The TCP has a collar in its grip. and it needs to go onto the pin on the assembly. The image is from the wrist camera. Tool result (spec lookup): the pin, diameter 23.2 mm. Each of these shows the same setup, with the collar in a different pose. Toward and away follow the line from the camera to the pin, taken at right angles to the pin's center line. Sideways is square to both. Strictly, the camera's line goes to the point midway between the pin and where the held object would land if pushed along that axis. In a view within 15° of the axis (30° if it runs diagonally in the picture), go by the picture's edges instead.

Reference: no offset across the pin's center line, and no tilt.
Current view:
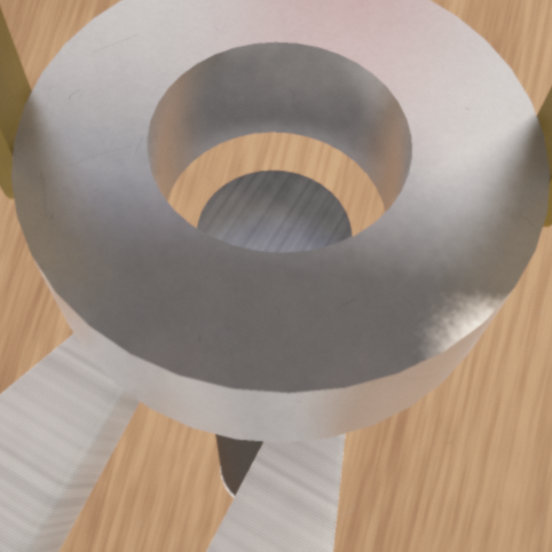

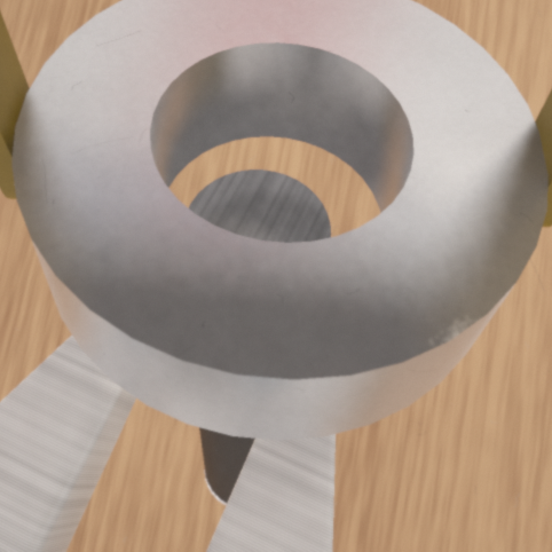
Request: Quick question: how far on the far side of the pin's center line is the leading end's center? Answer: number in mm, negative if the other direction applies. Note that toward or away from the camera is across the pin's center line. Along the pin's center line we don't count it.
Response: -4.0
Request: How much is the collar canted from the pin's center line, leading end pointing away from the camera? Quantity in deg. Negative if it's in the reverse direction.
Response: -2

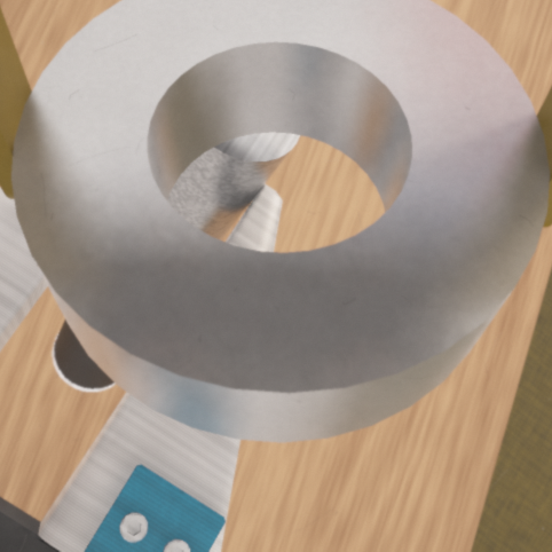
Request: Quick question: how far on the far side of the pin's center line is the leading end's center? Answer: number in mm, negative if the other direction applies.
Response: -26.6

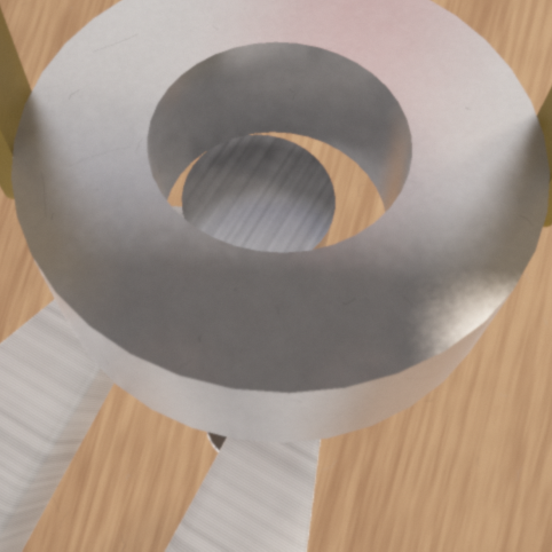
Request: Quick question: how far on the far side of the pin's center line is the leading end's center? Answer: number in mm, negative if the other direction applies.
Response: -5.0
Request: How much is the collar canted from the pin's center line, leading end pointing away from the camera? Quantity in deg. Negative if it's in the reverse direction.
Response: -3

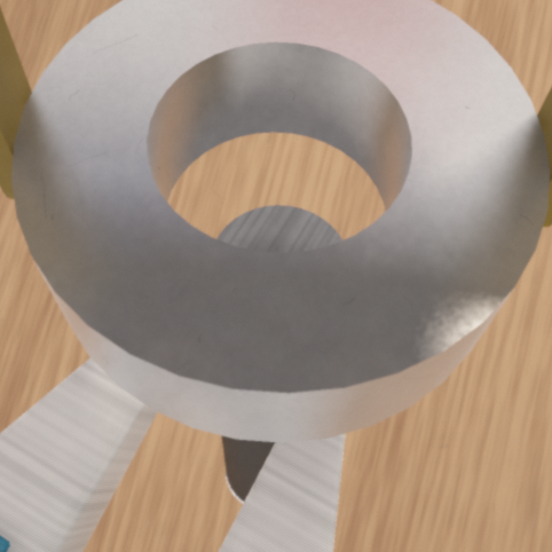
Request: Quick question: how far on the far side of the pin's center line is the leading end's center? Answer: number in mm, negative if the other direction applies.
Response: -1.8
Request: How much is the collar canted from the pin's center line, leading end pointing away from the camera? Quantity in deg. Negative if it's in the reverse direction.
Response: 0
